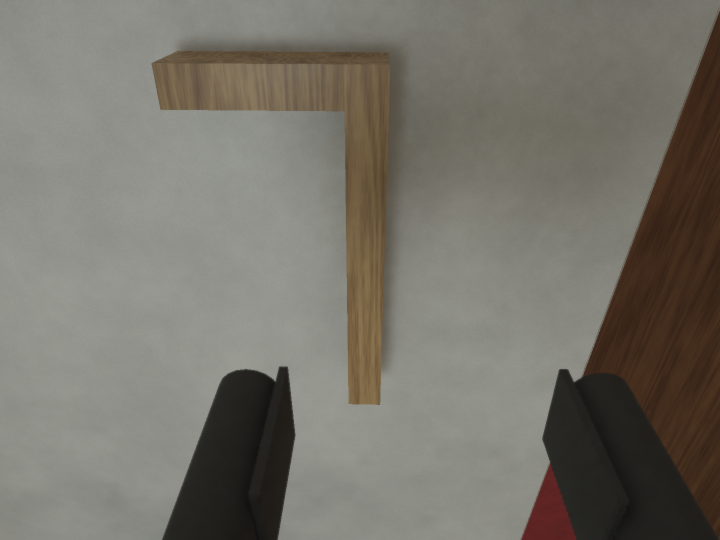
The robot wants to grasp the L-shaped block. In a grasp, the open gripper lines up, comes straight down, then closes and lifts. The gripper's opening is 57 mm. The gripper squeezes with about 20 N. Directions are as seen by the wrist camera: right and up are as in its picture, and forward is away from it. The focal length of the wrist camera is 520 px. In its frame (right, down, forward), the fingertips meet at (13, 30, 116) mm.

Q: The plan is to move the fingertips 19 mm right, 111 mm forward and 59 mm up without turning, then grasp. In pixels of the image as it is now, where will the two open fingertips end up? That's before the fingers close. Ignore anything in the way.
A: (368, 203) and (499, 203)

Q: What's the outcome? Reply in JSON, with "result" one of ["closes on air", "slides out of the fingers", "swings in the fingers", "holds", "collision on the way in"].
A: {"result": "collision on the way in"}
